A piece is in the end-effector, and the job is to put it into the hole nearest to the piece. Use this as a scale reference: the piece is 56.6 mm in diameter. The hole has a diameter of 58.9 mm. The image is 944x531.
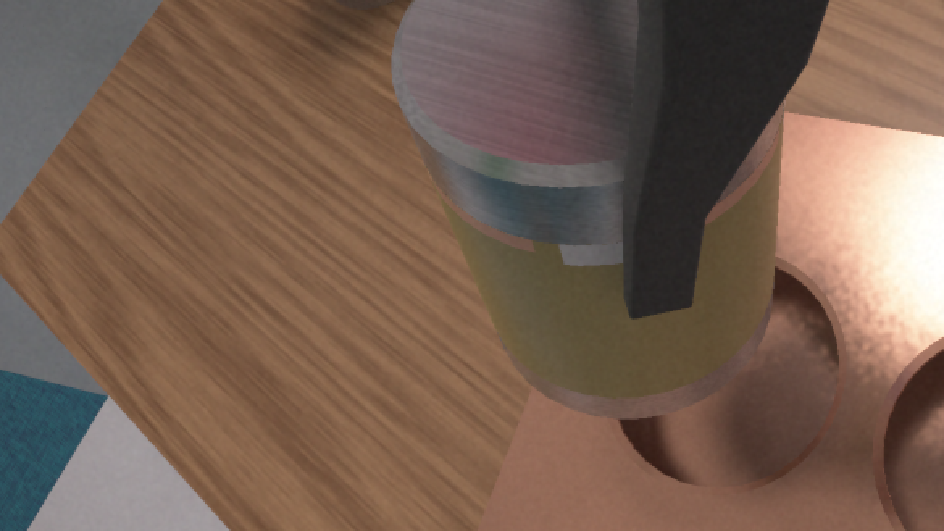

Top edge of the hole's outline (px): (714, 256)
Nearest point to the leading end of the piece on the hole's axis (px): (653, 311)
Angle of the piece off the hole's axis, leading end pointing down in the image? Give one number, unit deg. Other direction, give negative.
13.4
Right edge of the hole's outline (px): (837, 355)
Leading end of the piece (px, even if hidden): (633, 298)
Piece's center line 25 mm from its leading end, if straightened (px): (583, 255)
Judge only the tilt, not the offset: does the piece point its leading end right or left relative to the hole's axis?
Left
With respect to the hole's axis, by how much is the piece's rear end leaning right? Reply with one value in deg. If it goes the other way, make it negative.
15.2
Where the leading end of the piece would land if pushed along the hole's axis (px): (700, 355)
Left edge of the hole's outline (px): (608, 377)
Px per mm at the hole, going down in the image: 3.9
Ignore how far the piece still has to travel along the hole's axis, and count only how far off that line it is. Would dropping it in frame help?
Yes
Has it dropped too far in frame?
No
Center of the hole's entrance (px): (717, 367)
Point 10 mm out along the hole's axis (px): (706, 356)
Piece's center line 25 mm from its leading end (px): (620, 224)
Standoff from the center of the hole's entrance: 0.0463 m
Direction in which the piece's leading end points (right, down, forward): [0.10, 0.52, 0.85]
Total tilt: 20.5°
